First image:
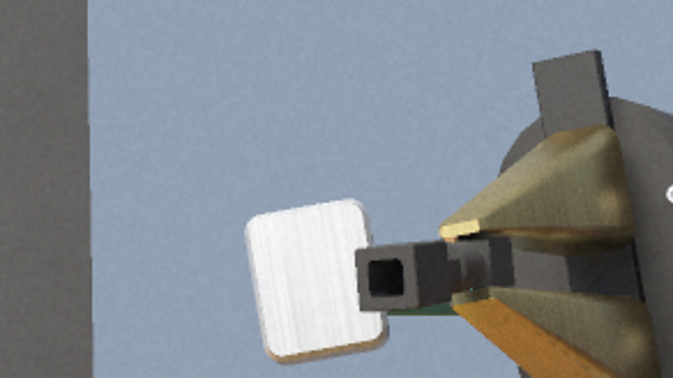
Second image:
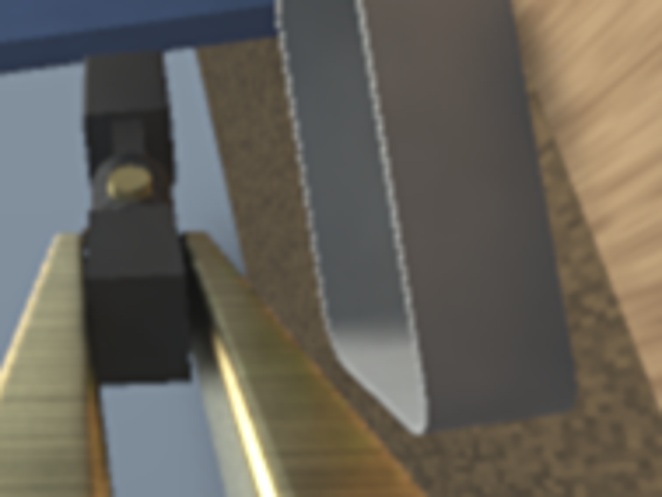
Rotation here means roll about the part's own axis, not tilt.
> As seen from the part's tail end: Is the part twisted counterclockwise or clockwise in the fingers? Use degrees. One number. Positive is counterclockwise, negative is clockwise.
6

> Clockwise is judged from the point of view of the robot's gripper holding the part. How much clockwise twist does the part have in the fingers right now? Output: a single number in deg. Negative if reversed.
-6

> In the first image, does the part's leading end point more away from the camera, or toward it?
Toward
